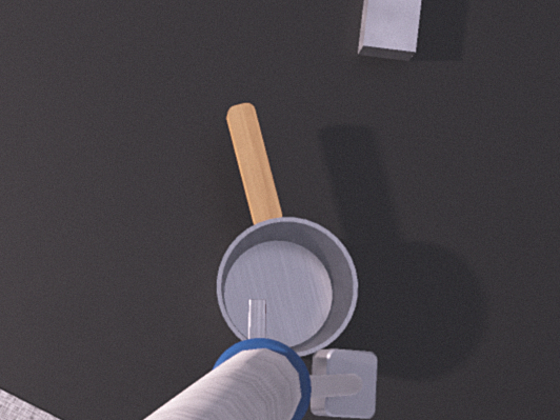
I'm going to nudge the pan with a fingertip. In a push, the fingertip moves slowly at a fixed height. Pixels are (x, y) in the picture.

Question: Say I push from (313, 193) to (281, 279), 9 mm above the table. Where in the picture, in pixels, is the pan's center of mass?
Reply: (279, 284)

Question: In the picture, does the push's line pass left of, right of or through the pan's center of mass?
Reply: Through it

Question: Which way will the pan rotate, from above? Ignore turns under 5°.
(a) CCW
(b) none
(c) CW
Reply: b
